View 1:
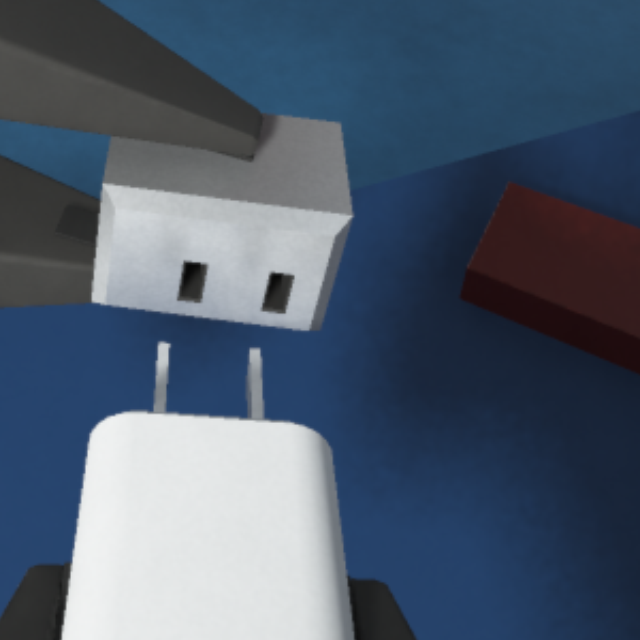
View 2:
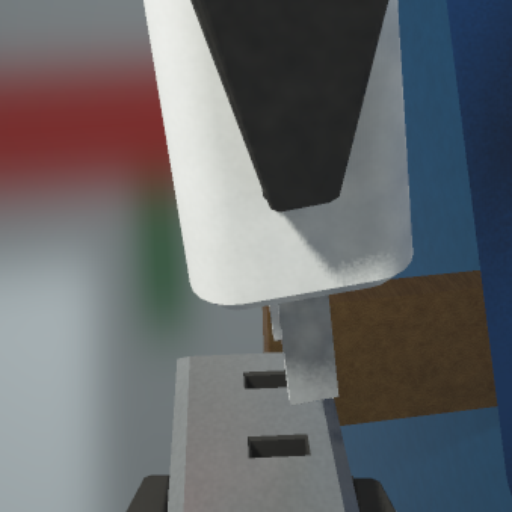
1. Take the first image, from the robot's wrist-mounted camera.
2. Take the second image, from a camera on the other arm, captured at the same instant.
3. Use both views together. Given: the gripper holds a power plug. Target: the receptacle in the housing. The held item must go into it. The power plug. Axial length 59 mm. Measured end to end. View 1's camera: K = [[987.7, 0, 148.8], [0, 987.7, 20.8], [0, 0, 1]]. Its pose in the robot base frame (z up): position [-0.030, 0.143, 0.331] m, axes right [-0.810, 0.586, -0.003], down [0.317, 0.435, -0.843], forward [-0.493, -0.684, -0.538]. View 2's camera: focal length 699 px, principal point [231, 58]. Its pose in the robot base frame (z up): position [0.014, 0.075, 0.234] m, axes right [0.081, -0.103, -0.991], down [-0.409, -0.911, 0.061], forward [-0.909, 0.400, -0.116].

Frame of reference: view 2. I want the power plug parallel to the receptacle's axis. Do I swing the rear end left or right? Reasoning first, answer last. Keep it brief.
Tip at [303, 365]
20 mm back along its center line: [289, 238]
If it were straight, that would be at [304, 237]
The difference has a component of 15.2 px left
At about 7.71 px/mm, that's 15.2 / 7.71 = 2.0 mm
Its rear end leans asin(2.0 / 20) = 6° that way, so its tip points right
=> right
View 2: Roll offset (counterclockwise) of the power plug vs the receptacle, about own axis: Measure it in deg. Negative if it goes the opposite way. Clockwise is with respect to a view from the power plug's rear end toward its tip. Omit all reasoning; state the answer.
4
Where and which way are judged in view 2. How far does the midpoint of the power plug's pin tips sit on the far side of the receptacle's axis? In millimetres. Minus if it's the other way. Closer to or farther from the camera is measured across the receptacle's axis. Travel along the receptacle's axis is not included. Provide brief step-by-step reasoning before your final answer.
View 2: tip at [303, 365], receptacle at [274, 410]
View 1: tip at [208, 360], receptacle at [235, 287]
Let g be the gap along the axis, d the offset away from view 2's camera, and s the offset to the right in view 2
s ≈ 4.2 mm
In view 2 it looks 5.7 mm out along the axis: 0.73 g + 0.69 d - 0.02 s = 5.7
In view 1 it looks -3.7 mm across the axis (right is positive): 0.97 d - 0.24 s = -3.7
Solving: g = 10.5 mm, d = -2.8 mm
=> -2.8
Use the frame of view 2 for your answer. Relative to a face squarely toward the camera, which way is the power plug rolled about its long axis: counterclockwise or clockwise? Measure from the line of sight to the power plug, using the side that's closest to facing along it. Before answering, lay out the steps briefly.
Across its tip, its midline runs from [281, 369] to [326, 361]
Square to the camera, that would run from [281, 367] to [326, 363]
So it's rolled about 7° counterclockwise
=> counterclockwise
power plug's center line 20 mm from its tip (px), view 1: [206, 483]
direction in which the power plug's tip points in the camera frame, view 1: [0.06, -0.45, 0.89]
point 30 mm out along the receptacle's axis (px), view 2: [272, 229]
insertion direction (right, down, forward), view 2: [0.03, 0.96, 0.29]
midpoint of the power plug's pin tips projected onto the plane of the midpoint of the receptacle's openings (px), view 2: [303, 426]
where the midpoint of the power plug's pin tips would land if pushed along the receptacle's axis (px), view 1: [210, 302]
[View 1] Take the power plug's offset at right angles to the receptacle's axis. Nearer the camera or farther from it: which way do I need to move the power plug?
Nearer the camera.
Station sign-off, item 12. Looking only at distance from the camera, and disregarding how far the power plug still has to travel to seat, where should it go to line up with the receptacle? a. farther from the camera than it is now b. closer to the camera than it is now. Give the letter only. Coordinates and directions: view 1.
b
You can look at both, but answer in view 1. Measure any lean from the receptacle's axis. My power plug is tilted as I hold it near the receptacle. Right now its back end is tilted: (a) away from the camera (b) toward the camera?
b
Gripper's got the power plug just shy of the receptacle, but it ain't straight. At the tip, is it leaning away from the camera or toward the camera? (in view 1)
Away
